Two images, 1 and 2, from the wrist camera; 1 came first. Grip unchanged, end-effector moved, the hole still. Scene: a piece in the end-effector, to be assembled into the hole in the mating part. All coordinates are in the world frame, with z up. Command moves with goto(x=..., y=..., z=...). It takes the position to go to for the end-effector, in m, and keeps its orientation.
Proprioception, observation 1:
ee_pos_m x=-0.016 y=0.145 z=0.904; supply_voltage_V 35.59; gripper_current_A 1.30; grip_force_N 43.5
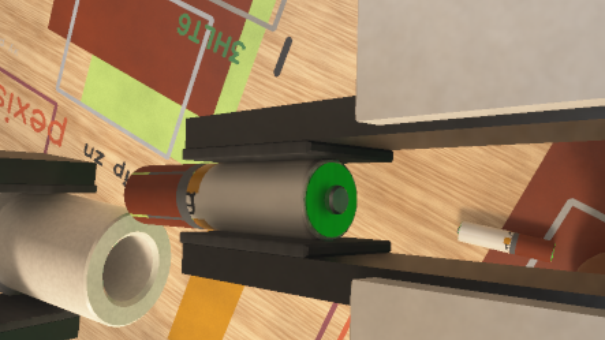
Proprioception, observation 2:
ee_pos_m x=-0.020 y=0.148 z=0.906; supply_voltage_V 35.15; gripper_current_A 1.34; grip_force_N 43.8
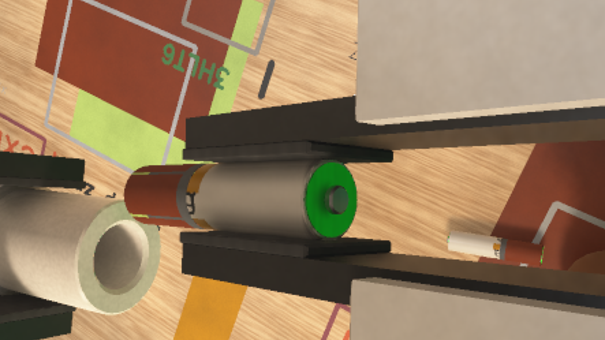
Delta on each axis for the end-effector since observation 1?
x=-0.004 y=0.003 z=0.002
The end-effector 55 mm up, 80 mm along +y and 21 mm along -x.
goto(x=-0.041, y=0.228, z=0.961)
